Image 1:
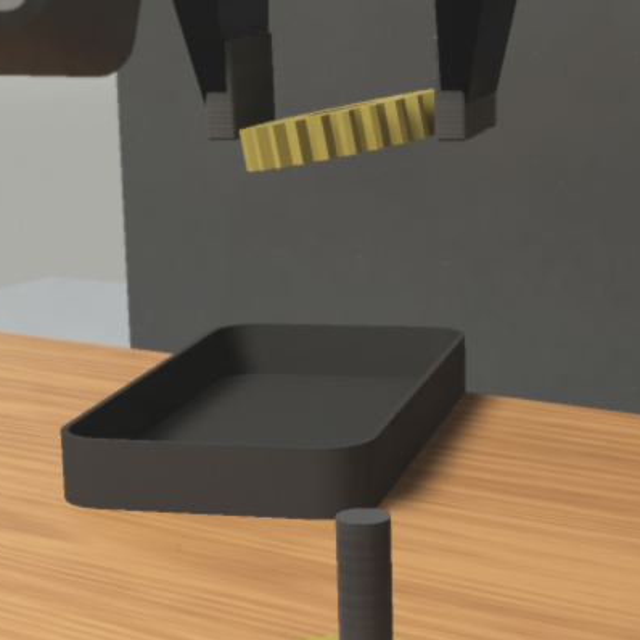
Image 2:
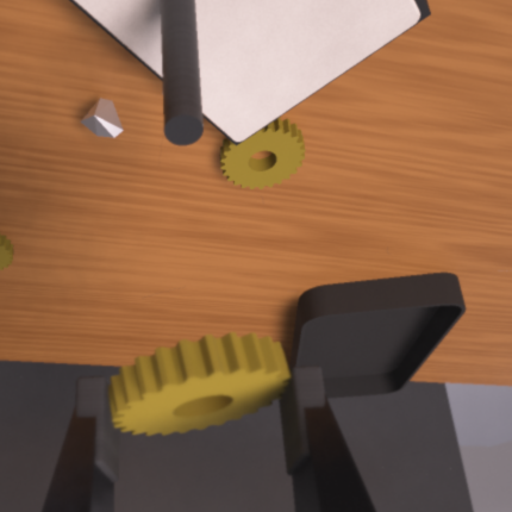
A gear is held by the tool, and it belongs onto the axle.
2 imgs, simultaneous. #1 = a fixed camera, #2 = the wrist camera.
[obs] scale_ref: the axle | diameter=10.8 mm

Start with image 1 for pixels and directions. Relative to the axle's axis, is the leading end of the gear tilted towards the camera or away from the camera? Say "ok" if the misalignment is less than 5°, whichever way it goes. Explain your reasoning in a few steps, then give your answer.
If it were straight, the gear would be seen about 84° from end-on
It's seen about 87° from end-on
Its tail end leans 87 - 84 = 3° away from the camera, so its leading end points towards the camera
Answer: ok
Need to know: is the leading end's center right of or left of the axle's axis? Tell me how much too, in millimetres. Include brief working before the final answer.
Leading end at (351, 149), axle at (363, 516)
Gap along the axis ≈ 71.0 mm
Pushed straight on, it lands at (360, 518)
Its miss has a component of 3.2 px left
Scale that way ≈ 5.17 px/mm
Offset = 3.2 / 5.17 = 0.6 mm
Answer: 0.6 mm left
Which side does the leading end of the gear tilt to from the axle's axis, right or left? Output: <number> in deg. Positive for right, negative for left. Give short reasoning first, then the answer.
Leading end at (351, 149)
10 mm back along its center line: (340, 95)
If it were straight, that would be at (350, 94)
The difference has a component of 9.2 px left
At about 5.44 px/mm, that's 9.2 / 5.44 = 1.7 mm
Its tail end leans asin(1.7 / 10) = 10° that way, so its leading end points right
Answer: 10
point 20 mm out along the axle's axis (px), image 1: (360, 415)
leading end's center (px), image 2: (195, 374)
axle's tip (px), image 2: (183, 130)
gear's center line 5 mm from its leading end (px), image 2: (200, 395)
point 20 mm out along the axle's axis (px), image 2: (186, 191)
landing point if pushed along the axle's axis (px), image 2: (183, 125)
